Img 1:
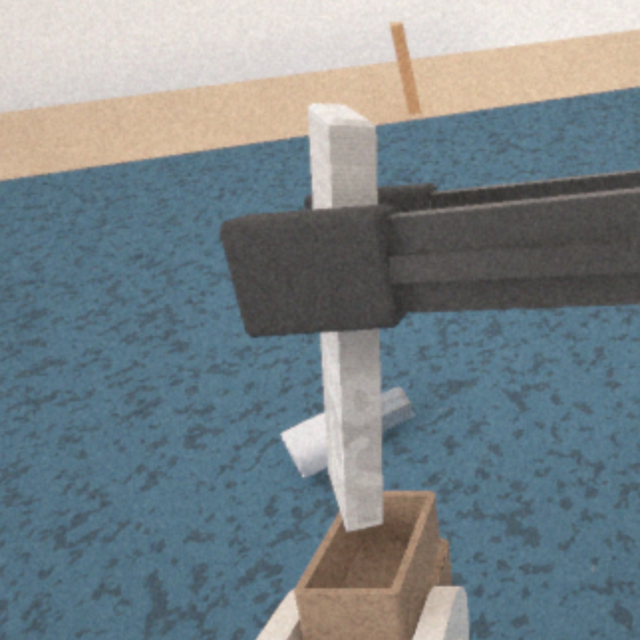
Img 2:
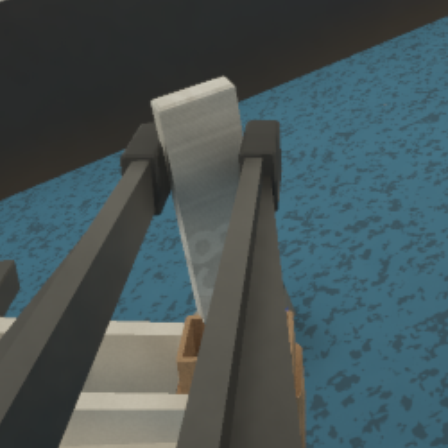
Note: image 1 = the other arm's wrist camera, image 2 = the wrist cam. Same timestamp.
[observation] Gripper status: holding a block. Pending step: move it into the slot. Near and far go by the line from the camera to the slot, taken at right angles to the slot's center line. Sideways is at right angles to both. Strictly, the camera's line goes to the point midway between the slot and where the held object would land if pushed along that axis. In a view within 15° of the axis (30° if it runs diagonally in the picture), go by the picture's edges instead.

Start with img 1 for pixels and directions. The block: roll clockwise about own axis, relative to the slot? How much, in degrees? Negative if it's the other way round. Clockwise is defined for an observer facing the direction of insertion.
-28
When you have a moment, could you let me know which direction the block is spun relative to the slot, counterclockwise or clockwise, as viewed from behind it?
Counterclockwise
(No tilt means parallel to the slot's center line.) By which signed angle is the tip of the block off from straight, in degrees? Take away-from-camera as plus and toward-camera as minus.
+4°
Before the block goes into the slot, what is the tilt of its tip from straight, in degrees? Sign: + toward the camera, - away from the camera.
-4°
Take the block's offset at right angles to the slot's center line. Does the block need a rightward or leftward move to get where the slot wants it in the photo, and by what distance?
Rightward, 1.7 mm
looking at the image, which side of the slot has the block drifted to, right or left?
left
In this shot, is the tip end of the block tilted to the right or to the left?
It's tilted to the left.
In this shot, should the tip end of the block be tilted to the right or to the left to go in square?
It should be tilted to the right.
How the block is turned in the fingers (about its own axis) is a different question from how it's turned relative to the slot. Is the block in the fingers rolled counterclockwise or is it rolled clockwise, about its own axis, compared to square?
counterclockwise
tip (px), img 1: (354, 499)
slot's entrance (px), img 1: (372, 537)
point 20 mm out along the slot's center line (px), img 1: (355, 421)
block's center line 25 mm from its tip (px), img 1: (348, 348)
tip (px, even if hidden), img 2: (233, 304)
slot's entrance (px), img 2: (236, 335)
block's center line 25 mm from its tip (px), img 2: (216, 216)
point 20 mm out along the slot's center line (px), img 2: (228, 261)
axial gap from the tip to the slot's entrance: 7.0 mm
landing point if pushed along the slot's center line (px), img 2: (236, 329)
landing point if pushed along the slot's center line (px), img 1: (360, 537)
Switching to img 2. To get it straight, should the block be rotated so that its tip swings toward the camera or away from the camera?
Toward the camera
